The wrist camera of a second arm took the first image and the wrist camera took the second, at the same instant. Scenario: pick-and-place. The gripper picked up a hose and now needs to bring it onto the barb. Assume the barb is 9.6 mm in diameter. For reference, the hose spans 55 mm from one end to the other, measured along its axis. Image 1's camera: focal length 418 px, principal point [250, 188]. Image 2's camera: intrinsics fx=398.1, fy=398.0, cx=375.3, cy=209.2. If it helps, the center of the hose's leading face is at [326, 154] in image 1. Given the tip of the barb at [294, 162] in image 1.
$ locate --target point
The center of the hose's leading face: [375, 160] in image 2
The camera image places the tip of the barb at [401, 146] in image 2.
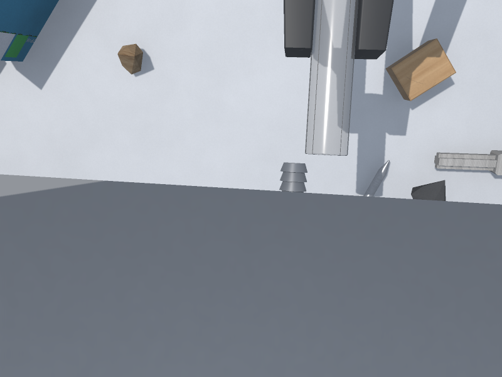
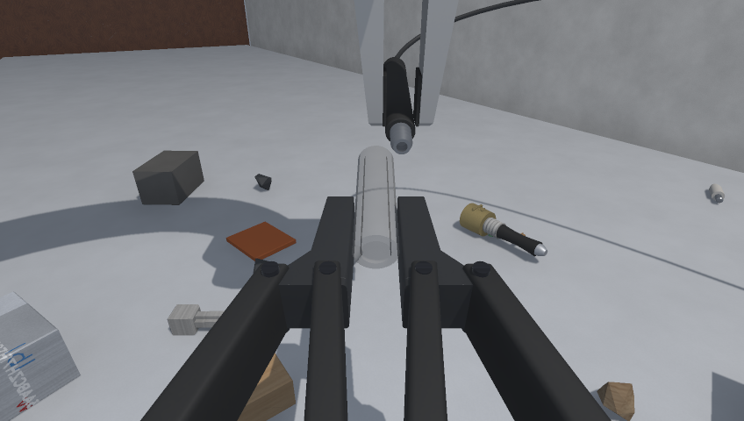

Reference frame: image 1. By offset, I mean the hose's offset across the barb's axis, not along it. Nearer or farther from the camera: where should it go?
nearer
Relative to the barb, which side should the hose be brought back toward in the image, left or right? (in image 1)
Left
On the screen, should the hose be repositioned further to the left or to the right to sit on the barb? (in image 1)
It should be repositioned further to the left.
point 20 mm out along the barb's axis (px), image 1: [297, 105]
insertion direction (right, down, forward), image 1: [-0.05, 1.00, 0.07]
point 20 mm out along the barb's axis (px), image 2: [404, 173]
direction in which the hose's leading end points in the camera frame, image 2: [0.00, -0.63, 0.78]
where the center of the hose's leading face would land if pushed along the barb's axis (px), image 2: [375, 156]
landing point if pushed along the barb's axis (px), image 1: [325, 164]
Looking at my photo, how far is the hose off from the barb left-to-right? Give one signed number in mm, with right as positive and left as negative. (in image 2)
-11 mm
